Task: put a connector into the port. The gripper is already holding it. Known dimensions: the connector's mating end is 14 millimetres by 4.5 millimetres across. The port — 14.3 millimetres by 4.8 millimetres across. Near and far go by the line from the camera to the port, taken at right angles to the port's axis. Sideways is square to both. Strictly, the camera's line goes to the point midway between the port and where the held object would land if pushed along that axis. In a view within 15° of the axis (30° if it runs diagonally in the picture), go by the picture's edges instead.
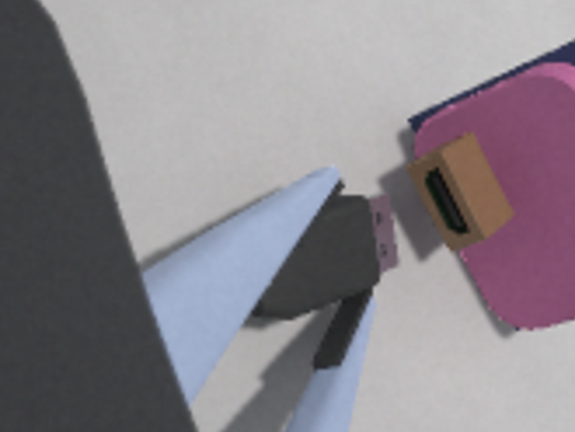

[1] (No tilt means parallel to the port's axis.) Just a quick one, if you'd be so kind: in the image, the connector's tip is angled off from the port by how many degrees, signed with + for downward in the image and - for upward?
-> +10.4°

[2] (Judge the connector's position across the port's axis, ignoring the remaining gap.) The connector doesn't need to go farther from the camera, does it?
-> No, it doesn't.

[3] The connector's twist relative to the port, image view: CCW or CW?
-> CW

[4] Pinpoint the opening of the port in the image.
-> [445, 203]

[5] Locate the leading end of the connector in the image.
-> [385, 229]

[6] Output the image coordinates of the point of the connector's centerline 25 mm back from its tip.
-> [296, 260]

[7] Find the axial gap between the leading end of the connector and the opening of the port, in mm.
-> 12.9 mm

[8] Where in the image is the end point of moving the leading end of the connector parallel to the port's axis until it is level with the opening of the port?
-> [420, 204]
